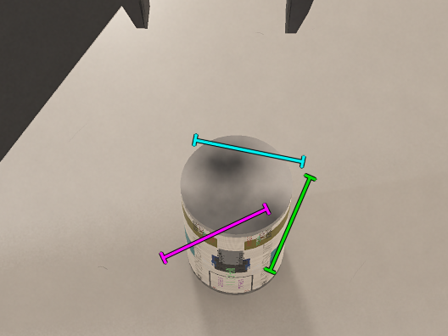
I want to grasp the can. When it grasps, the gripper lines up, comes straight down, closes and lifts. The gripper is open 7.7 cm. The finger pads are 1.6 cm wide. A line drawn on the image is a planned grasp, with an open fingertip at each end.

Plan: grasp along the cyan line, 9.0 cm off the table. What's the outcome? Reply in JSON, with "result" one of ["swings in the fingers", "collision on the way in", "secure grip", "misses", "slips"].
{"result": "slips"}
